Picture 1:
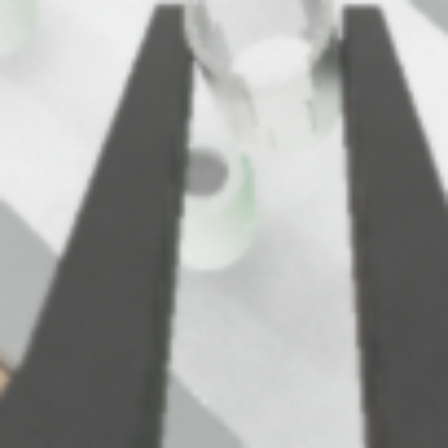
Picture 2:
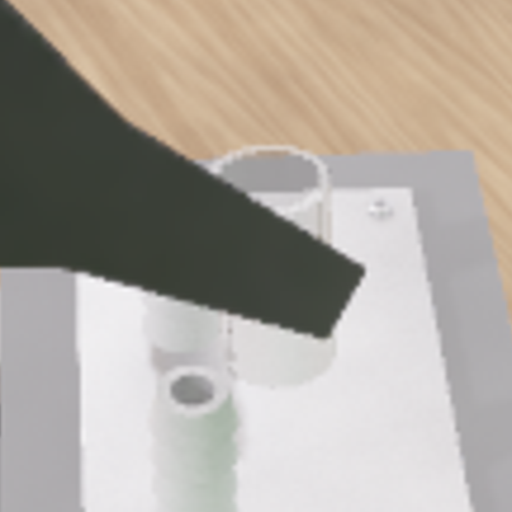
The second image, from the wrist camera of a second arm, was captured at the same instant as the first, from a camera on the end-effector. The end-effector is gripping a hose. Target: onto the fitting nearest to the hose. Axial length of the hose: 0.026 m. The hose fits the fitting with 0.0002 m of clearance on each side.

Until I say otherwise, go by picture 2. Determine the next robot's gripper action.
Tilt the hose's tail end 4° right and 3° to the near side, pivoting on its leading end. Shift the hose 11.2 mm left and 0.7 mm to the far side. Then slide it straight on.
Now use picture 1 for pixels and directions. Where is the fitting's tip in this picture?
(201, 171)
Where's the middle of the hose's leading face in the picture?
(280, 91)
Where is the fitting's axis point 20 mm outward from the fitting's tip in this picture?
(196, 122)
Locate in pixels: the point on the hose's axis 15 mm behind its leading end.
(268, 49)
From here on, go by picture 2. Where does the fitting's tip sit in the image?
(192, 390)
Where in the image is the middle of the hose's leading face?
(279, 353)
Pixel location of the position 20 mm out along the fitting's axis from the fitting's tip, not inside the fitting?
(189, 271)
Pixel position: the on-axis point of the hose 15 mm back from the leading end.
(272, 257)
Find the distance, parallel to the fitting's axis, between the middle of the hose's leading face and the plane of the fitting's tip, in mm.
7.2 mm
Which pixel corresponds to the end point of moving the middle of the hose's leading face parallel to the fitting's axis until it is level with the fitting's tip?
(278, 394)
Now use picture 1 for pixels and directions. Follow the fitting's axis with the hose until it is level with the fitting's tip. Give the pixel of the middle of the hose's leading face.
(279, 110)
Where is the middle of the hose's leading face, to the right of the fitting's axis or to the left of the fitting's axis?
Right
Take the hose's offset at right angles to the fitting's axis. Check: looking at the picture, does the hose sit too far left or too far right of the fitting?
Too far right
